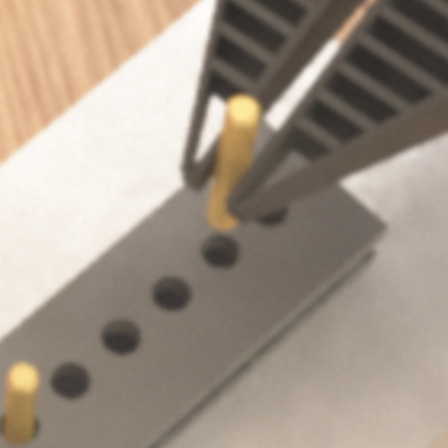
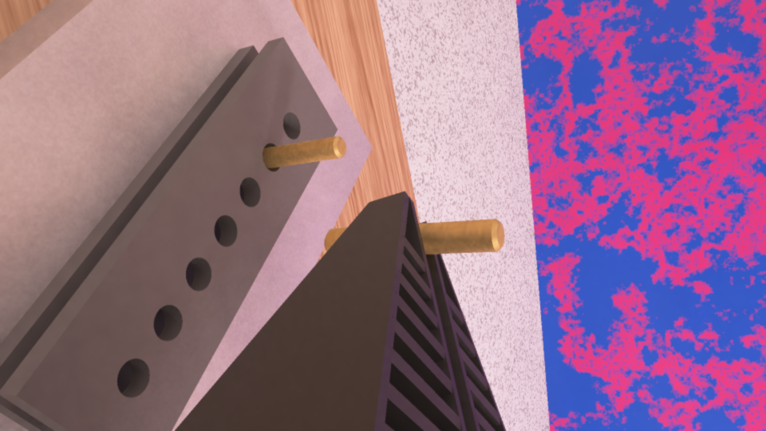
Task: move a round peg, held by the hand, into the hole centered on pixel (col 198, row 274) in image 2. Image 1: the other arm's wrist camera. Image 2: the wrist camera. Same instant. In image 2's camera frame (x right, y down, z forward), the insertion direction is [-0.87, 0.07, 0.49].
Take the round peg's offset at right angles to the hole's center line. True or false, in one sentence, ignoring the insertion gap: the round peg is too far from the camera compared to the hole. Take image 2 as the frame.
False, it is not too far from the camera.
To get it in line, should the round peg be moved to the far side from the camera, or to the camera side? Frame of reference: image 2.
To the far side from the camera, 4.1 mm.
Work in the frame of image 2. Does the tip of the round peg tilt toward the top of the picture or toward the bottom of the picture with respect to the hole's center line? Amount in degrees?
Up, 1°
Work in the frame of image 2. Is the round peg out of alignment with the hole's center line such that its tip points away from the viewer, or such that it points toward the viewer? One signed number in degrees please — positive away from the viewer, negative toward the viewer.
-2
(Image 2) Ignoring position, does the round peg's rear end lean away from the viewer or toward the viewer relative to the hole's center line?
Away
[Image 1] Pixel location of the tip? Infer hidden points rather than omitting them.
[223, 217]
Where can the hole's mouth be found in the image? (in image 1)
[171, 293]
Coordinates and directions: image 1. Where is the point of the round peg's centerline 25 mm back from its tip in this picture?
[239, 128]
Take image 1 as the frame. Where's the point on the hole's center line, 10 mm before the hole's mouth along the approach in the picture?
[178, 266]
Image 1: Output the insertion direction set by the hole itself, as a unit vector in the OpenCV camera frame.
[0.02, 0.37, 0.93]
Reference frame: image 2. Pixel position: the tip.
[330, 243]
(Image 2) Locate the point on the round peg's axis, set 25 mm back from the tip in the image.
[470, 236]
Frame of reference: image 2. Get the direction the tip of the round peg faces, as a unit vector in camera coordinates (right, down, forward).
[-0.89, 0.06, 0.45]
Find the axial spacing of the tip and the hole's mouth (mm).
35.5 mm
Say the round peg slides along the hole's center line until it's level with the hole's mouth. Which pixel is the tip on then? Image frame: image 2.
[182, 252]
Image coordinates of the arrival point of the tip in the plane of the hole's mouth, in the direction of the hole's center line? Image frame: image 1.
[194, 319]
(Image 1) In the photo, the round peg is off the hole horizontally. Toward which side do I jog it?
The left side
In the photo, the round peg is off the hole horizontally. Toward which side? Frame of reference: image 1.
The right side
